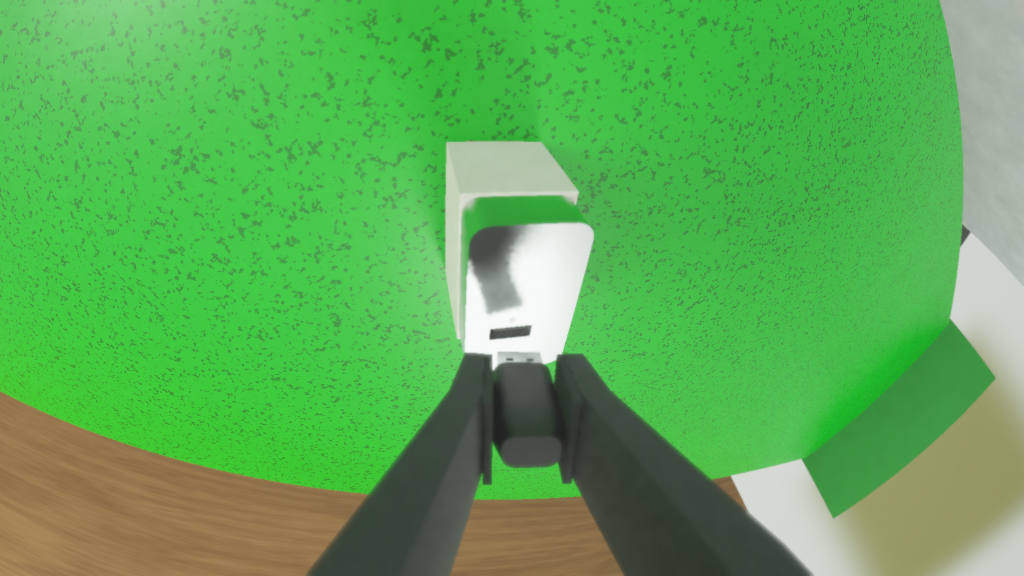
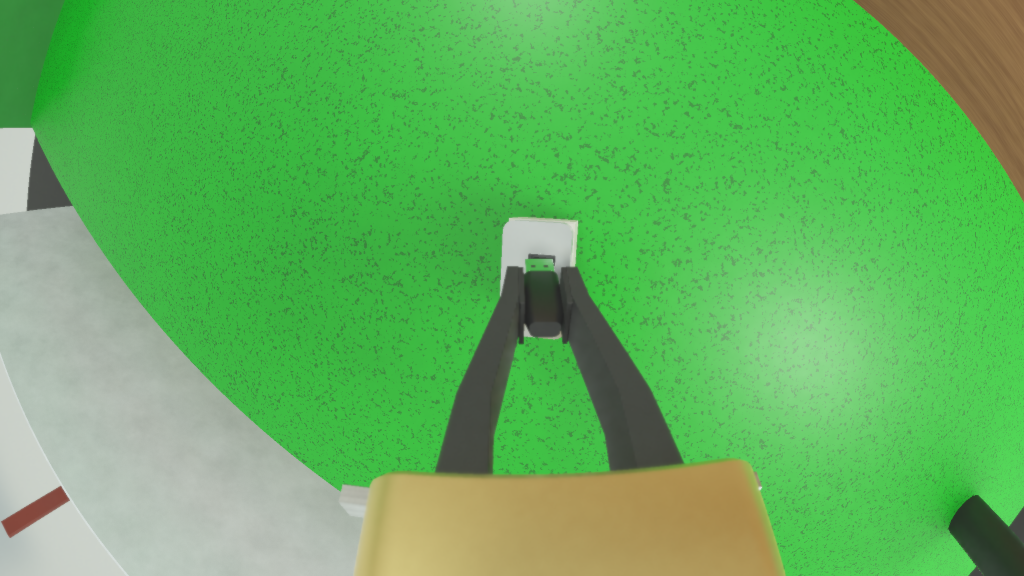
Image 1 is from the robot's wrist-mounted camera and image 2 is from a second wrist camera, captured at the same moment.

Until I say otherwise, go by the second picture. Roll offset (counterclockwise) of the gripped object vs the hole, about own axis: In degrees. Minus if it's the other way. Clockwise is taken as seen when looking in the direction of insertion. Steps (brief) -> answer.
Across its leading end, its midline runs from (524, 263) to (552, 263)
Matched to the hole, that would run from (524, 263) to (552, 263)
So it's rolled about 0°
Answer: 0
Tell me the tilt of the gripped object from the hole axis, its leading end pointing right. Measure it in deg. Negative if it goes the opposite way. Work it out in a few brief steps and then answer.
Leading end at (538, 263)
30 mm back along its center line: (543, 307)
If it were straight, that would be at (527, 273)
The difference has a component of 14.4 px right
At about 2.7 px/mm, that's 14.4 / 2.7 = 5.3 mm
Its rear end leans asin(5.3 / 30) = 10° that way, so its leading end points left
Answer: -10
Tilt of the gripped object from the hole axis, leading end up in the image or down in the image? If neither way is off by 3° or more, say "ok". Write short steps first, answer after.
Leading end at (538, 263)
30 mm back along its center line: (543, 307)
If it were straight, that would be at (527, 273)
The difference has a component of 35.9 px down in the image
At about 2.67 px/mm, that's 35.9 / 2.67 = 13.4 mm
Its rear end leans asin(13.4 / 30) = 27° that way, so its leading end points up in the image
Answer: Up
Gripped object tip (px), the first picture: (518, 358)
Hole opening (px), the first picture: (510, 332)
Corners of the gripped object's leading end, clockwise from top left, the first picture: (496, 350), (540, 351), (539, 365), (496, 365)
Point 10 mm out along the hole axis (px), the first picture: (518, 359)
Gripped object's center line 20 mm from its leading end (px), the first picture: (523, 394)
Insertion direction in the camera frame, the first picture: [-0.22, -0.66, 0.72]
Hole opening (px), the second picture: (541, 260)
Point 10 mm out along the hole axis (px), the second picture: (538, 262)
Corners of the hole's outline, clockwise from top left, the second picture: (528, 253), (555, 255), (554, 266), (527, 264)
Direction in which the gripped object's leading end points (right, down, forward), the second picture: [0.00, -0.61, 0.79]
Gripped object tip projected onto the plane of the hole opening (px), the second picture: (541, 260)
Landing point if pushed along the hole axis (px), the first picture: (510, 332)
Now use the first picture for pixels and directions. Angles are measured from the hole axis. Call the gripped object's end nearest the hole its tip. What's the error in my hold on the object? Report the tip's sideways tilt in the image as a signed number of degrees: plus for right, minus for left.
4°
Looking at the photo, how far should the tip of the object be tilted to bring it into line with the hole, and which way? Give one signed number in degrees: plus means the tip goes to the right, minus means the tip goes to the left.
-4°
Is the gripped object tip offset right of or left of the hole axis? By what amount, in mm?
0.0 mm
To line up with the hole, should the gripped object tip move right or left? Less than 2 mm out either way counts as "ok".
ok
